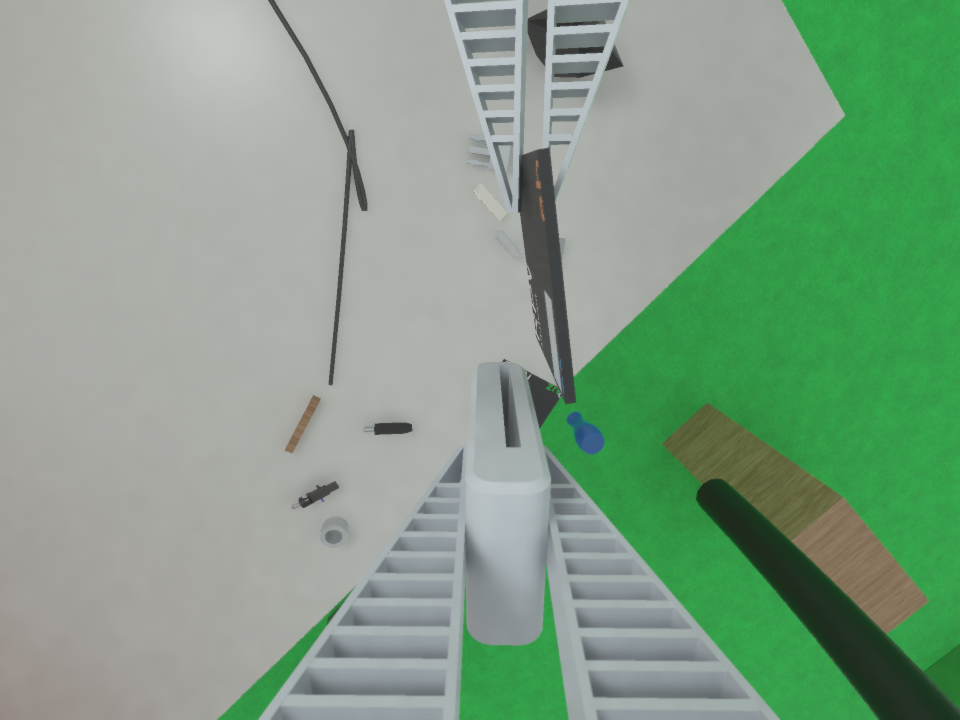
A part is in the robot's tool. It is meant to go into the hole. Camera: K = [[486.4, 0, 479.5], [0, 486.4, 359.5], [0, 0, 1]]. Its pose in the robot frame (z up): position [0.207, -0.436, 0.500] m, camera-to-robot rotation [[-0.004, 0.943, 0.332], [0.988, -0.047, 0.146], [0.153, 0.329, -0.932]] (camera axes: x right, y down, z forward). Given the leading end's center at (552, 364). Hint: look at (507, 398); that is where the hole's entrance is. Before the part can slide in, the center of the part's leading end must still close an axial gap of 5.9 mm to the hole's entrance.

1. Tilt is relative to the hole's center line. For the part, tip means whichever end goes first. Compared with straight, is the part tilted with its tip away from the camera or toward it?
It's tilted with its tip away from the camera.

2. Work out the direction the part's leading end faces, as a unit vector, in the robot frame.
[0.99, 0.17, 0.00]

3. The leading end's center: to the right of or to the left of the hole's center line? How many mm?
15.8 mm right

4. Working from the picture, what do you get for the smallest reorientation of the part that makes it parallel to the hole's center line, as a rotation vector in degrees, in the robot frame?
[0, -1, -10]

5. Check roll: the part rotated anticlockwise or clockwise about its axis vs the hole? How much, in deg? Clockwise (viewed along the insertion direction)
2 deg anticlockwise

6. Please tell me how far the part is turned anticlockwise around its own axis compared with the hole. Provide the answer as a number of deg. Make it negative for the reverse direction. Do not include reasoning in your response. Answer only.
2

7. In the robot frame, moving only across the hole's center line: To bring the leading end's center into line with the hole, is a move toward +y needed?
No

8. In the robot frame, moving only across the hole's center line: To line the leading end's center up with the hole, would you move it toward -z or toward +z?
+z

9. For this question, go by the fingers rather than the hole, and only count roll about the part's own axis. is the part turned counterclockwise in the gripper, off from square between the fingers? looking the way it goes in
yes

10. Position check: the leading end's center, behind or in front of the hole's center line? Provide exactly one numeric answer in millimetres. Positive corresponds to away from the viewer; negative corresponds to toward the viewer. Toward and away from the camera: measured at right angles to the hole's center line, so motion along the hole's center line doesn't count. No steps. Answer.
21.1

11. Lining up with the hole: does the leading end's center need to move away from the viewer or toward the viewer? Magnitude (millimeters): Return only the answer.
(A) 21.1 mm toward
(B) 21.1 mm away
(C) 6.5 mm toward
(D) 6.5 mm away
A

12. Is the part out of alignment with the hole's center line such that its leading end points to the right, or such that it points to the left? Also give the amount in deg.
9 deg right

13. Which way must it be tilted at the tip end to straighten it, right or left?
left

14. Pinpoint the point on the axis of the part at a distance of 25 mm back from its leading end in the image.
(545, 301)

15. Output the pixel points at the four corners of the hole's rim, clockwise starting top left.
(499, 364), (509, 364), (521, 447), (506, 447)

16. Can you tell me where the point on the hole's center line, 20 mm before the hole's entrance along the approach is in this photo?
(509, 343)

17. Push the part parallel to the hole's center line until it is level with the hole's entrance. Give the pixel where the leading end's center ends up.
(551, 378)

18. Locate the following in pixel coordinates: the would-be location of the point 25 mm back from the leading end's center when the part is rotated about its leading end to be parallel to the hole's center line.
(556, 300)
